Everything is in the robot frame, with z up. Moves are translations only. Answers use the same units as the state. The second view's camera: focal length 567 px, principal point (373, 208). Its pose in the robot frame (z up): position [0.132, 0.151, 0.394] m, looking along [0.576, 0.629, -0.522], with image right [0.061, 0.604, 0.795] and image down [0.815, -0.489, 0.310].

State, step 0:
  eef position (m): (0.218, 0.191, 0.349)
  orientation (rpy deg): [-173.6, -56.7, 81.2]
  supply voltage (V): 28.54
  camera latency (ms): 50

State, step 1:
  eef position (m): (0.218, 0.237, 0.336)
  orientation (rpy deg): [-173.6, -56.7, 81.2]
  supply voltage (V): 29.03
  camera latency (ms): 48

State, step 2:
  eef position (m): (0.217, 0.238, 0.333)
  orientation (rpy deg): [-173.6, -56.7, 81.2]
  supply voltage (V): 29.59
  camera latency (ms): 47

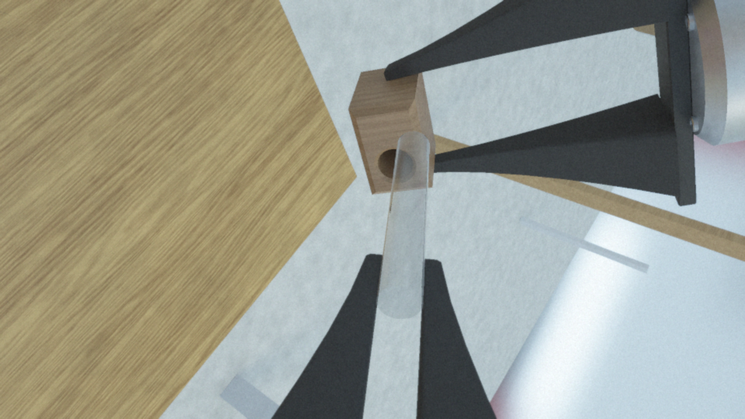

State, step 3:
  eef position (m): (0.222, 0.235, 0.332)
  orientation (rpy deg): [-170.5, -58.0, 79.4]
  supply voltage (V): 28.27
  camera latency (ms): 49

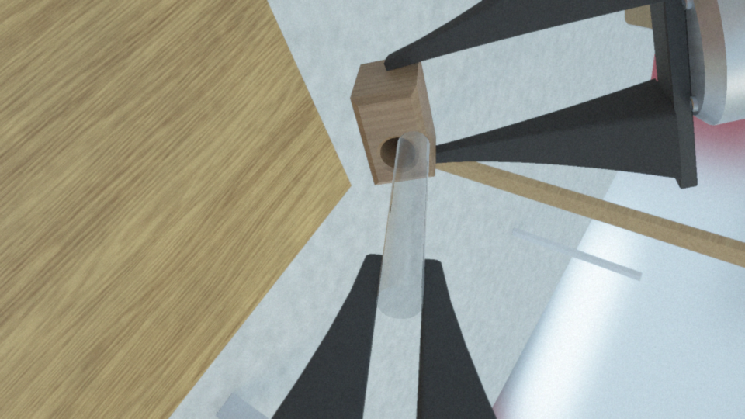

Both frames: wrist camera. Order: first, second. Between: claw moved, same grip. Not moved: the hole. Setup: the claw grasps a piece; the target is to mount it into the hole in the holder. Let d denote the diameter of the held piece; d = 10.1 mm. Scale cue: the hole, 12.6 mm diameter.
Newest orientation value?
[-170.5, -58.0, 79.4]
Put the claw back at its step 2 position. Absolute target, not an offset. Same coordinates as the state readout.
(0.217, 0.238, 0.333)
